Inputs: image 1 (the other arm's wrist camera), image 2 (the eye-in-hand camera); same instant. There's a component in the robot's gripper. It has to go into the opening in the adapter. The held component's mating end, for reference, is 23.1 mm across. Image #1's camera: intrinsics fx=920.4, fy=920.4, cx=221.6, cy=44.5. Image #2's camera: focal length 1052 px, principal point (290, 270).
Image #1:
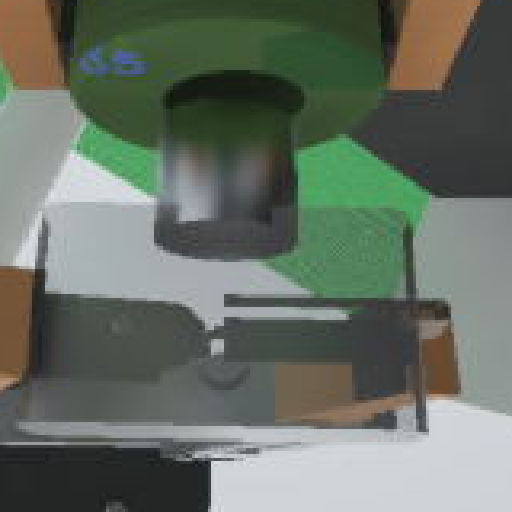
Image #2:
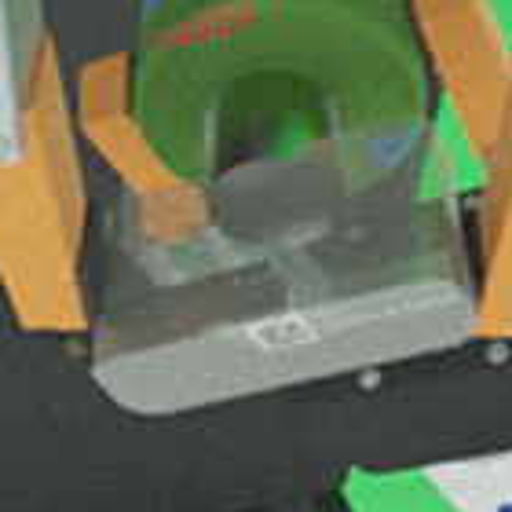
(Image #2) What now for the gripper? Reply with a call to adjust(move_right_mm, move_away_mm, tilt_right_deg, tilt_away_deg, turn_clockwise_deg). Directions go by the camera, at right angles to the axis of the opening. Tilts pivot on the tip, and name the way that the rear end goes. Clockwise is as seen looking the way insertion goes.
adjust(0.7, 4.5, -1, 0, 0)
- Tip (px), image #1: (227, 123)
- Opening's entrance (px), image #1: (234, 102)
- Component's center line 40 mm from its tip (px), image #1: (223, 369)
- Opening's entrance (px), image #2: (276, 125)
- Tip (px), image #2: (272, 116)
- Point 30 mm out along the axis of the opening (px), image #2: (276, 257)
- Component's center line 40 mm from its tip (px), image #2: (279, 303)
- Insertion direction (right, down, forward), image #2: [-0.01, -0.81, 0.59]
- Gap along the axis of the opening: 2.1 mm
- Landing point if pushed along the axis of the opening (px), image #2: (272, 108)
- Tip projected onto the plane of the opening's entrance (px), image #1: (227, 112)
